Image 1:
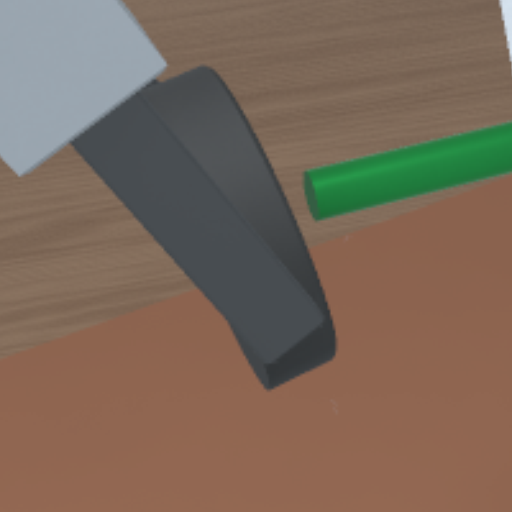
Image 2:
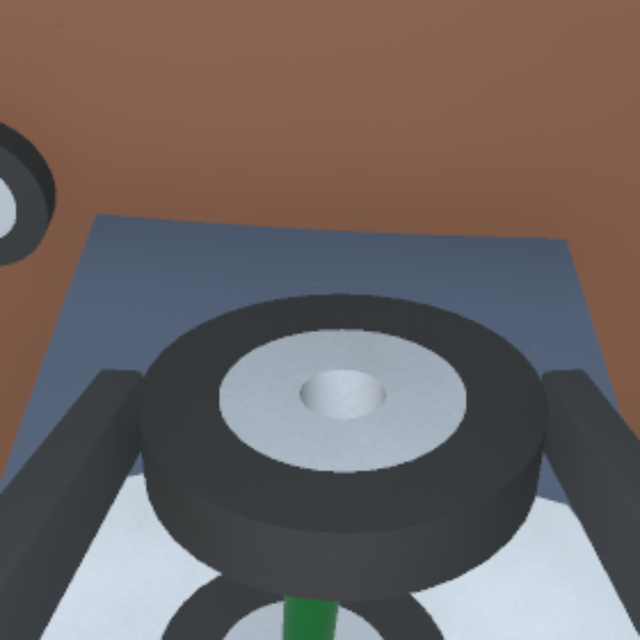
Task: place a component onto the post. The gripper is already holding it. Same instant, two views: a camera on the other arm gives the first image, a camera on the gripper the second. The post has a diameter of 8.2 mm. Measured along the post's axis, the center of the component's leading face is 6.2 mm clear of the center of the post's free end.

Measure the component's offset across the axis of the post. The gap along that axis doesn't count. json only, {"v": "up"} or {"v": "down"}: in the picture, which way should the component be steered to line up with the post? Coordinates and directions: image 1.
{"v": "up"}
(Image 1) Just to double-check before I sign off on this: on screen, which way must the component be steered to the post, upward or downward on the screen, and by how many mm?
Upward, 1 mm
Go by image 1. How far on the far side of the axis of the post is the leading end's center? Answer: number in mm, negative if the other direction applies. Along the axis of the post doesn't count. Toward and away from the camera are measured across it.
3
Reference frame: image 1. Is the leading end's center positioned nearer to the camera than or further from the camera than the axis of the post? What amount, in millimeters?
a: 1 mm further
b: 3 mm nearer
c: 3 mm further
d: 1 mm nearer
c
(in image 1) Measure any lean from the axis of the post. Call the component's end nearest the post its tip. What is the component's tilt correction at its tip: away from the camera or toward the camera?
The tip needs 3.1° away from the camera.
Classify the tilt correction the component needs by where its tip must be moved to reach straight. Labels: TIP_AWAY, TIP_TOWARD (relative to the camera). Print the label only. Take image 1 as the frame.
TIP_AWAY
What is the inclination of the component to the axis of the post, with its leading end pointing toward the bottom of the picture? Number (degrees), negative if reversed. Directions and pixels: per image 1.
-10.7
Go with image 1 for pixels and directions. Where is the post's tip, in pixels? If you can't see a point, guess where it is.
(310, 195)
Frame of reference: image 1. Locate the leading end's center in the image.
(269, 210)
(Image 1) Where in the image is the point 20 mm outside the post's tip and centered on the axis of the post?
(185, 226)
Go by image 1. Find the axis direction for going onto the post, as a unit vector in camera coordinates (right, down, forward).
[0.93, -0.20, 0.31]
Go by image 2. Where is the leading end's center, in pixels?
(341, 464)
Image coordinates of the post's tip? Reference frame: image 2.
(320, 505)
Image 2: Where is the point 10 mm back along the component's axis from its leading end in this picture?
(342, 403)
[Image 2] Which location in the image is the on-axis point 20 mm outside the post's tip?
(330, 405)
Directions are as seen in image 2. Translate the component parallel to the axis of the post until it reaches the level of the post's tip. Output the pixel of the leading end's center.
(338, 492)
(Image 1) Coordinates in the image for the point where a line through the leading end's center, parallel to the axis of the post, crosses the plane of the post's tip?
(307, 201)
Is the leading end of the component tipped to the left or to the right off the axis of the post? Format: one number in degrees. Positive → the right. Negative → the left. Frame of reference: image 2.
3.8
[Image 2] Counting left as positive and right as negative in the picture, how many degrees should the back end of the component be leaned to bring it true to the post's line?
-3.8°
